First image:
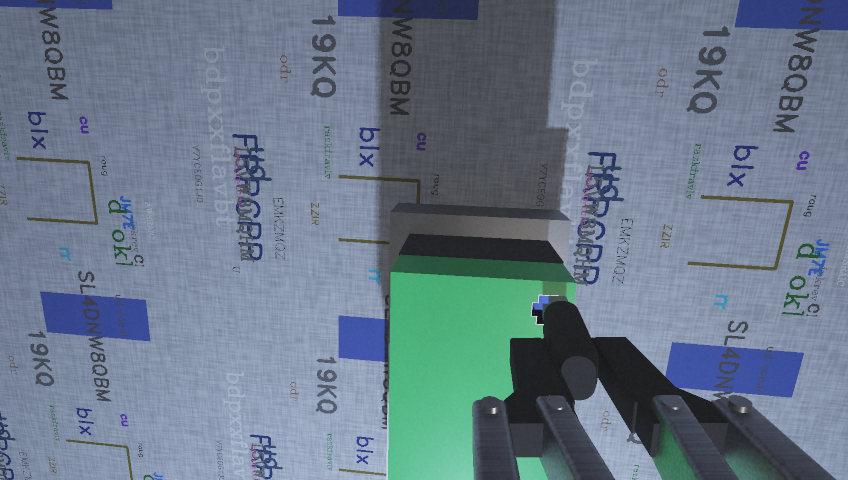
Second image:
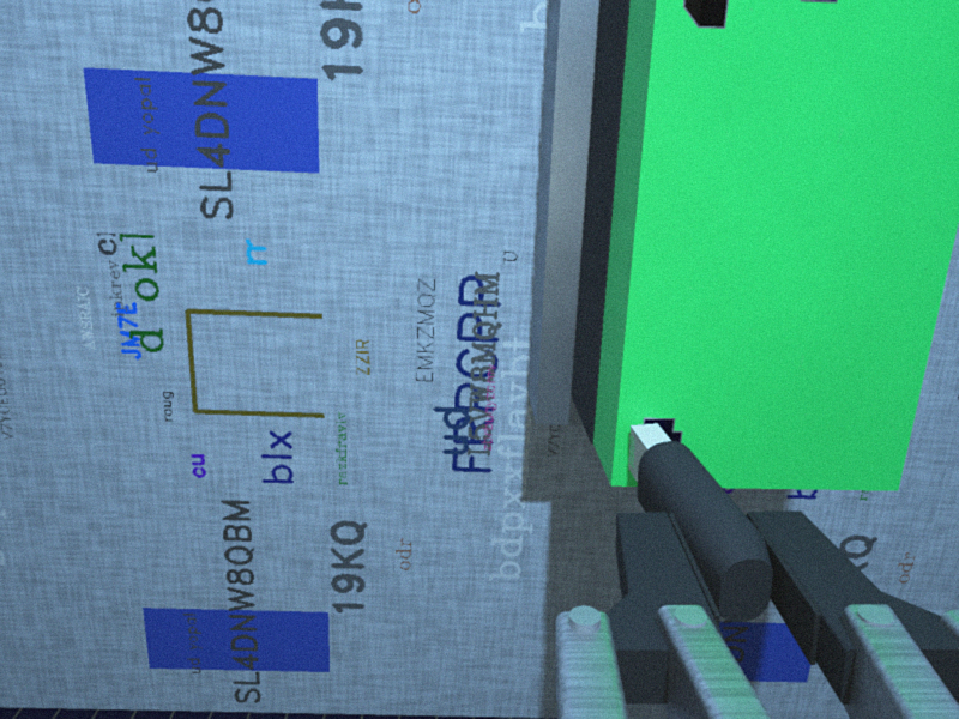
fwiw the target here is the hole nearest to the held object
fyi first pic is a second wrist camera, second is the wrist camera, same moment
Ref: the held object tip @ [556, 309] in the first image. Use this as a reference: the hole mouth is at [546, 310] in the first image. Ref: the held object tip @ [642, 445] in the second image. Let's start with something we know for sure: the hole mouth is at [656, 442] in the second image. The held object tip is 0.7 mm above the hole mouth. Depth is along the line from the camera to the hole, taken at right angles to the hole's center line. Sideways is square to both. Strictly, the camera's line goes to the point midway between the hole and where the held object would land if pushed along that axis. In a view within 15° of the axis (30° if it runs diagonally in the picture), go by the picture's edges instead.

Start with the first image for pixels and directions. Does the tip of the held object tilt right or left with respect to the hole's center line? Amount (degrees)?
Right, 3°
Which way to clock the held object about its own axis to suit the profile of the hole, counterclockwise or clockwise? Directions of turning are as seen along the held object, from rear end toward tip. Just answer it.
Clockwise
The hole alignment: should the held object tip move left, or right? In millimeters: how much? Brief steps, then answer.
Tip at [556, 309], hole at [546, 310]
Gap along the axis ≈ 0.7 mm
Pushed straight in, it lands at [556, 309]
Its miss has a component of 9.0 px right
Scale that way ≈ 2.58 px/mm
Offset = 9.0 / 2.58 = 3.5 mm
So: Left, 3.5 mm
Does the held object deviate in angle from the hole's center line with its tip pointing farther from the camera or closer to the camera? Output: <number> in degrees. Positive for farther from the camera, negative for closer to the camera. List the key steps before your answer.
If it were straight, the held object would be seen about 25° from end-on
It's seen about 20° from end-on
Its rear end leans 25 - 20 = 5° closer to the camera, so its tip points farther from the camera
So: +5
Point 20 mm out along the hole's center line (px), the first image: [556, 332]
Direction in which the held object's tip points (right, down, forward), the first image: [0.18, -0.19, 0.96]
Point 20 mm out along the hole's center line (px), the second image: [680, 479]
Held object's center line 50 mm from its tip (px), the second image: [733, 573]
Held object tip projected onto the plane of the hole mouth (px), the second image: [641, 444]
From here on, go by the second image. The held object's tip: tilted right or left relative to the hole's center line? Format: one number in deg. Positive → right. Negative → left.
-3
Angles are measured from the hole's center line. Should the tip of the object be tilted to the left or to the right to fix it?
The tip should be tilted to the right.
